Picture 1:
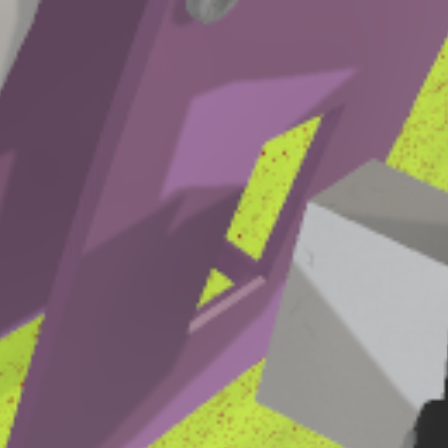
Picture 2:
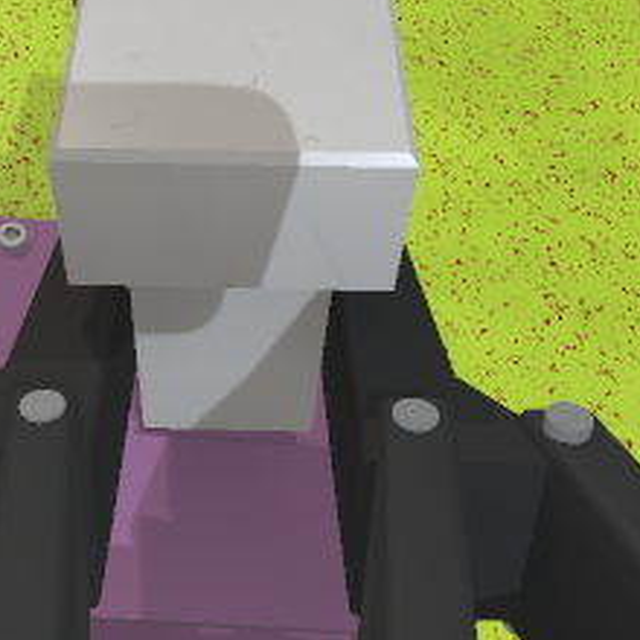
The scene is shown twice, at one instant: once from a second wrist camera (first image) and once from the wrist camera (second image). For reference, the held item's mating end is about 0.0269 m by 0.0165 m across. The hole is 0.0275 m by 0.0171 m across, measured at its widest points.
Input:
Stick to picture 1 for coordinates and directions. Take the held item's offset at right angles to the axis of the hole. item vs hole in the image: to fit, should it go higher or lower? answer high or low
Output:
high
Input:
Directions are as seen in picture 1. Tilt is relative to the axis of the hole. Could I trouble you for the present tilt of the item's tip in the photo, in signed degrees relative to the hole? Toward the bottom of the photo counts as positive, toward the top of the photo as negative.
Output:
+9°
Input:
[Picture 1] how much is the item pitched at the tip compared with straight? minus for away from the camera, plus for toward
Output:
-3°
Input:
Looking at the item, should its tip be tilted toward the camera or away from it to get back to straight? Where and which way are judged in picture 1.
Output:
toward
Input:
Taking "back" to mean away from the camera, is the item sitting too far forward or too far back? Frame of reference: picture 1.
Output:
too far forward
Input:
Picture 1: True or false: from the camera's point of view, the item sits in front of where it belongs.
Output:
True
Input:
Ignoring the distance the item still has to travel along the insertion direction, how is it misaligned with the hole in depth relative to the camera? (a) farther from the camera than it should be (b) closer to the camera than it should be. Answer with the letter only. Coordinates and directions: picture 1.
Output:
b
